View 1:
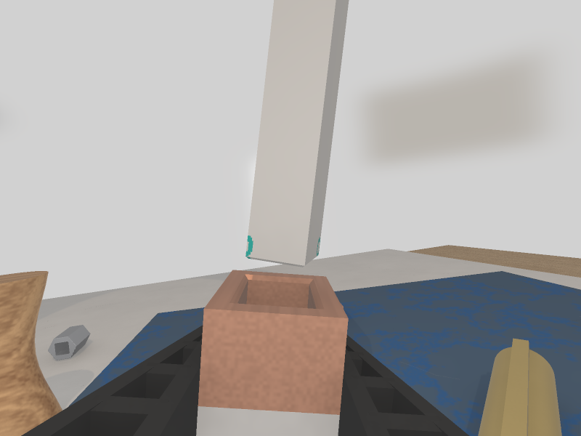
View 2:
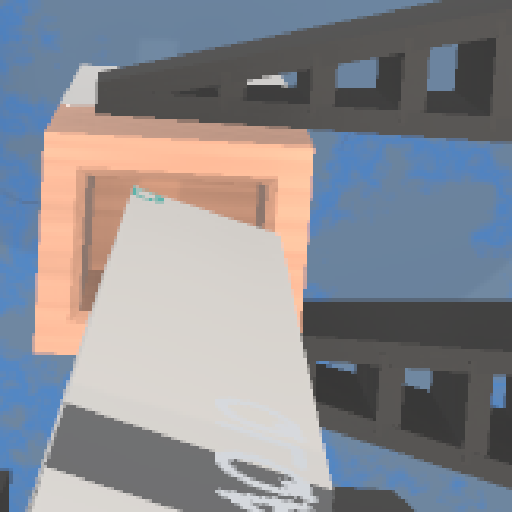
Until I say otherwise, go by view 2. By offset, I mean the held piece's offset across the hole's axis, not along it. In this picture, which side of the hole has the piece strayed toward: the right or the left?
It has strayed toward the right.
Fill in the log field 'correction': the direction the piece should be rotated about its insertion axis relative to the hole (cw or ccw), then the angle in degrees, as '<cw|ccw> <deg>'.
ccw 15
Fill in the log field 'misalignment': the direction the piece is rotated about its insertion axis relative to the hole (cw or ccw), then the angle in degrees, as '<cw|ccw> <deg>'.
cw 15
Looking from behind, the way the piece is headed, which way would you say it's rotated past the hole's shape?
Clockwise.
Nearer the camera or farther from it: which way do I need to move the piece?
Farther from it.
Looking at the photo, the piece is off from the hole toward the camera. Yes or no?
Yes
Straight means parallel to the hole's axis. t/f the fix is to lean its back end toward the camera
false
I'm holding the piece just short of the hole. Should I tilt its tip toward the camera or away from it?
Toward the camera.
